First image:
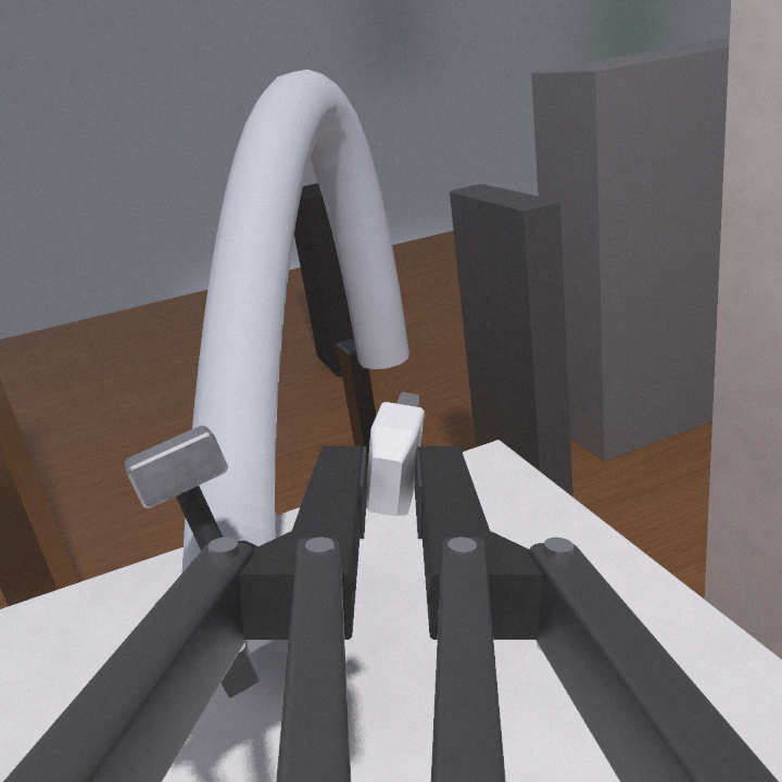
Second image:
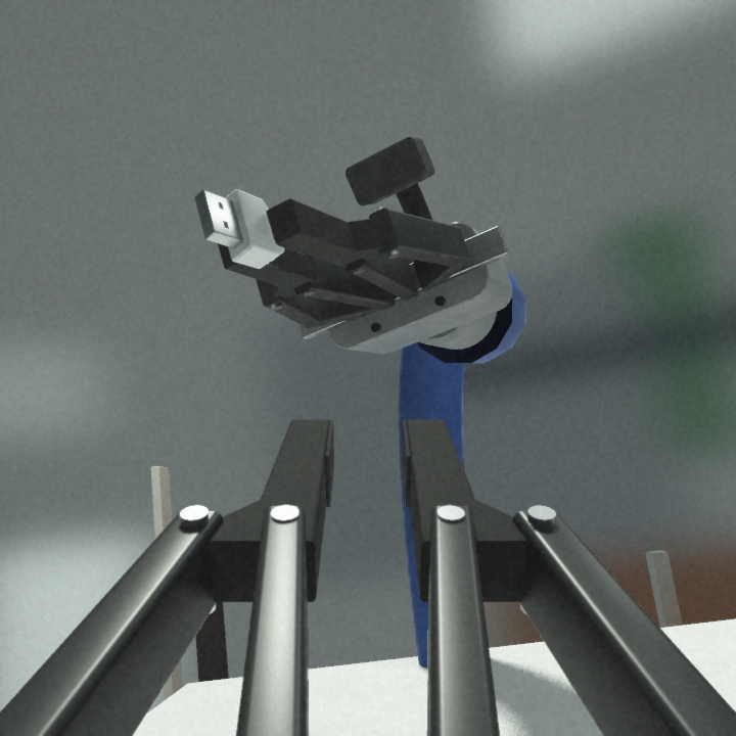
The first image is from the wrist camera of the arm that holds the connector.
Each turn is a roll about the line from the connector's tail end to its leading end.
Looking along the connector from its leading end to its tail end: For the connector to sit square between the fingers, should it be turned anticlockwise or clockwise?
clockwise
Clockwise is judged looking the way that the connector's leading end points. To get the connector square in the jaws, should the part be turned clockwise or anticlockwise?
anticlockwise
